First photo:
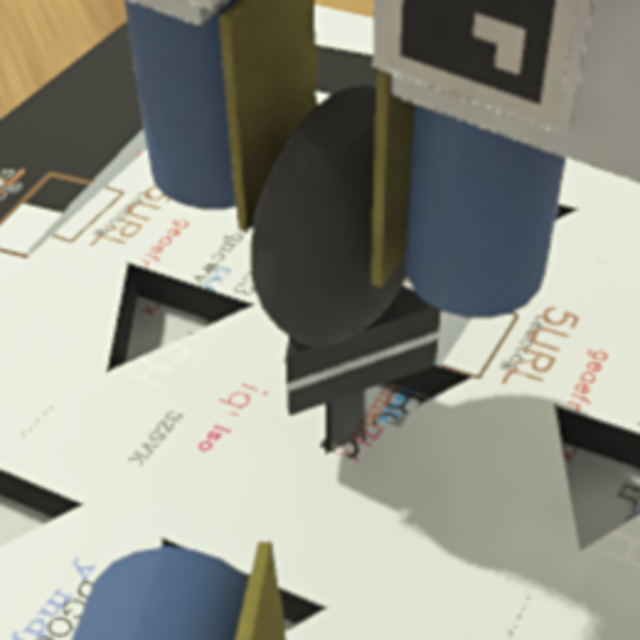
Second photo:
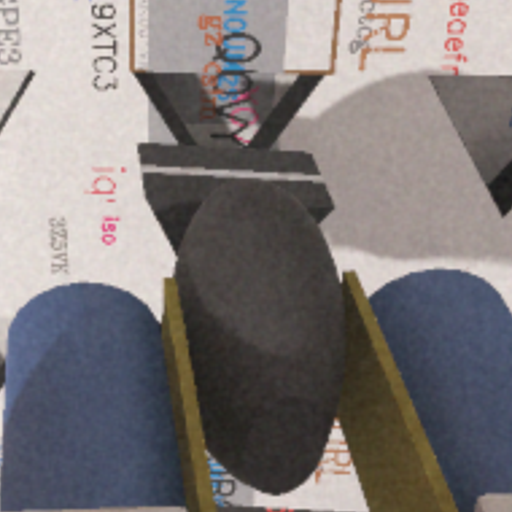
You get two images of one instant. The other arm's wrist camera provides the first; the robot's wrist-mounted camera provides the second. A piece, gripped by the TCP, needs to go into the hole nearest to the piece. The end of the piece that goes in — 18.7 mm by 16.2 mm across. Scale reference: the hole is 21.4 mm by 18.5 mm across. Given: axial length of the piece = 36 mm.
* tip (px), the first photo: (344, 359)
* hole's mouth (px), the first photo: (375, 384)
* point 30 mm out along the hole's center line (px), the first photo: (353, 194)
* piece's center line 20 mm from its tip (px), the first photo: (345, 237)
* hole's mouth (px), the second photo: (226, 121)
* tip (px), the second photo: (216, 187)
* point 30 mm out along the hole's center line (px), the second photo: (240, 291)
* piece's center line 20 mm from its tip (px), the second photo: (248, 309)
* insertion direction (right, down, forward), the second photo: [0.11, -0.46, 0.88]
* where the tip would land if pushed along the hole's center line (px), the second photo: (213, 150)
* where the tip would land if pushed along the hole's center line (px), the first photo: (350, 403)

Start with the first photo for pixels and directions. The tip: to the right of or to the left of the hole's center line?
left

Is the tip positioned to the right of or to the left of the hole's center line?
left

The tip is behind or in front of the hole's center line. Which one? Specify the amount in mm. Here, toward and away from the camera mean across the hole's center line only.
in front, 2.5 mm

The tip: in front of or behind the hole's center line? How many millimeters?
in front, 2.5 mm

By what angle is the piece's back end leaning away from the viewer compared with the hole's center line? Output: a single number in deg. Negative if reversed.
-4

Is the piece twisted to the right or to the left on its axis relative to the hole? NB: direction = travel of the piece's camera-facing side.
left

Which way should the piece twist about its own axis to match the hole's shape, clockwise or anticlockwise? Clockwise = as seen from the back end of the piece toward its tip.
anticlockwise

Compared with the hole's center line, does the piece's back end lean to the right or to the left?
right

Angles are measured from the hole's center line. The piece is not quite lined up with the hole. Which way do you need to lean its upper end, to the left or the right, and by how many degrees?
To the left, 5°

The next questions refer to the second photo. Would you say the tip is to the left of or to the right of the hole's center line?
left

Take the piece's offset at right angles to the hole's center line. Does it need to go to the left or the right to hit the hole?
right
